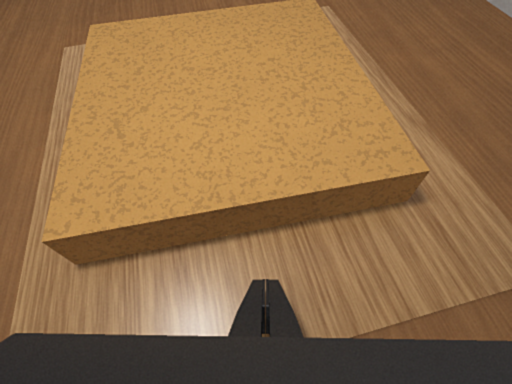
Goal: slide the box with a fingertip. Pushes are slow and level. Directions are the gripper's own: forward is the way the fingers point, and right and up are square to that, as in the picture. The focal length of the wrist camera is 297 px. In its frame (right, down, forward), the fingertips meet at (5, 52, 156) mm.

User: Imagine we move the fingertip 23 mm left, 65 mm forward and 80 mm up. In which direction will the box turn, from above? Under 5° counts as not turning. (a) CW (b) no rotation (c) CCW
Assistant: b
